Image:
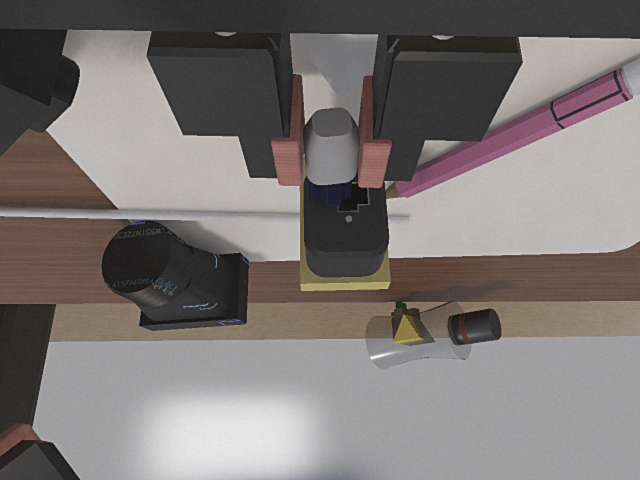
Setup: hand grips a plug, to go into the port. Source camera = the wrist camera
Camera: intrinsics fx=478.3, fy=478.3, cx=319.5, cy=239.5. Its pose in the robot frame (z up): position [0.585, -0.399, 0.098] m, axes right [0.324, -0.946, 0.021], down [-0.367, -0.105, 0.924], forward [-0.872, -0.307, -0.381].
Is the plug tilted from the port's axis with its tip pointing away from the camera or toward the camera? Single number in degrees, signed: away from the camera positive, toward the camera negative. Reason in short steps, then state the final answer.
Tip at [330, 191]
30 mm back along its center line: [331, 134]
If it were straight, that would be at [331, 134]
The difference has a component of 0.0 px toward the camera
At about 3.38 px/mm, that's 0.0 / 3.38 = 0.0 mm
Its back end leans asin(0.0 / 30) = 0° that way
Answer: 0
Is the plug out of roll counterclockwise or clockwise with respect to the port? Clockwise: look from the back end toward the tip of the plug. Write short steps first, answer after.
Across its tip, its midline runs from [311, 193] to [348, 189]
Matched to the port, that would run from [311, 192] to [348, 191]
So it's rolled about 6° counterclockwise
Answer: Counterclockwise
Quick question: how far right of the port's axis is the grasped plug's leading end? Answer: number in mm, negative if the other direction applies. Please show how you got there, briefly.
Tip at [330, 191], port at [347, 193]
Gap along the axis ≈ 0.1 mm
Pushed straight in, it lands at [330, 191]
Its miss has a component of 17.6 px left
Scale that way ≈ 3.26 px/mm
Offset = 17.6 / 3.26 = 5.4 mm
Answer: -5.4
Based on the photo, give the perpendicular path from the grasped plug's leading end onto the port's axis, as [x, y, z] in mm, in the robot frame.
[1.8, -5.0, 0.8]
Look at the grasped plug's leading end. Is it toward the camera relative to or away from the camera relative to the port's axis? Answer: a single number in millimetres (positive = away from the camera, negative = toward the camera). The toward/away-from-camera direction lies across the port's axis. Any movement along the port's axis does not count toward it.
0.3
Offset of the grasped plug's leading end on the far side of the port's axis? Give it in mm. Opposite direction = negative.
0.3
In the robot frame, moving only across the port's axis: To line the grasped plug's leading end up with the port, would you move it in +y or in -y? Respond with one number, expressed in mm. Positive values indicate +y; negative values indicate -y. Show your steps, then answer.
Move right ≈ 5.4 mm, along [0.33, -0.94, 0.09]
Move away from the camera ≈ -0.3 mm, along [0.03, -0.08, -1.00]
y: 5.4 × -0.94 + -0.3 × -0.08 = -5.1 mm
Answer: -5.1
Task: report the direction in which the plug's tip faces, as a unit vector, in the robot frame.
[-0.94, -0.33, 0.00]
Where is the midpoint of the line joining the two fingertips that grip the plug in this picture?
[330, 154]
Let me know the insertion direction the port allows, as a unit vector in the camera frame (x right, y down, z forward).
[0.01, 0.38, 0.92]
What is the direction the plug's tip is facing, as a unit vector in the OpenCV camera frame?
[0.01, 0.38, 0.92]
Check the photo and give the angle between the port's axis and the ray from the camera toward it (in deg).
28
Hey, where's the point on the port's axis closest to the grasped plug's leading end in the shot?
[347, 193]
